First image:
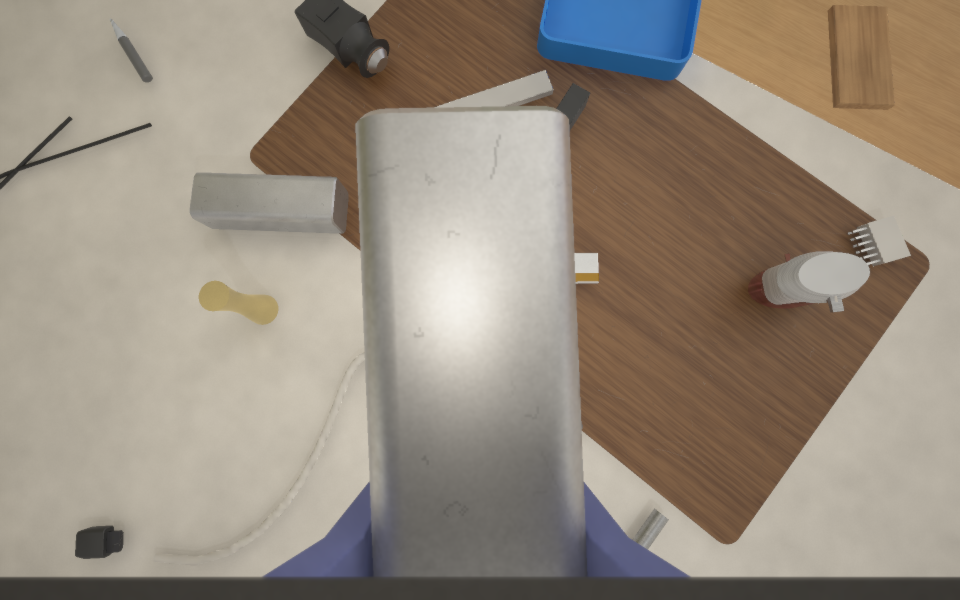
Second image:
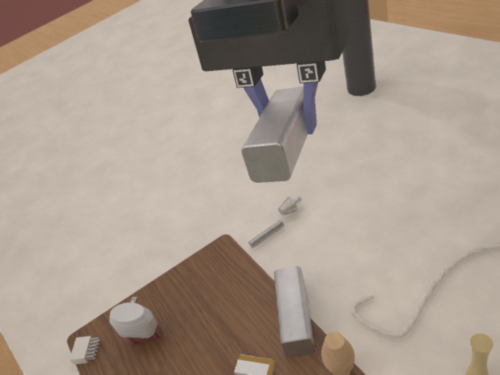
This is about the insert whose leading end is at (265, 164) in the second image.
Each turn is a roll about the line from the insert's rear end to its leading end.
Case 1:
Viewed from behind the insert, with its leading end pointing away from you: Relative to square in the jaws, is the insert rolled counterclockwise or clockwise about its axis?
clockwise
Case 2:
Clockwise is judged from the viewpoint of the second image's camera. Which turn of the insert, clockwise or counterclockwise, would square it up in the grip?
clockwise
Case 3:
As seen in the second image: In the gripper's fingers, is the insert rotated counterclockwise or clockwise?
counterclockwise
